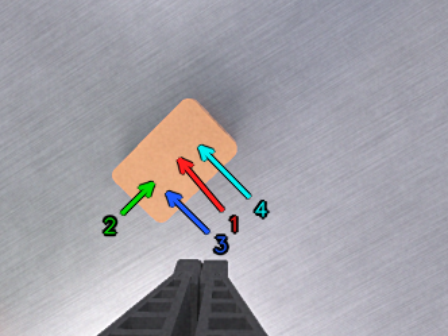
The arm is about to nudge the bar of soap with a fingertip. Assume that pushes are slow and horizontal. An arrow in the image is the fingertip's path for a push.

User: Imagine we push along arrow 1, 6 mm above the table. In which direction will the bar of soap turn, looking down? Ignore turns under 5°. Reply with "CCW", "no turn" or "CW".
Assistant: no turn
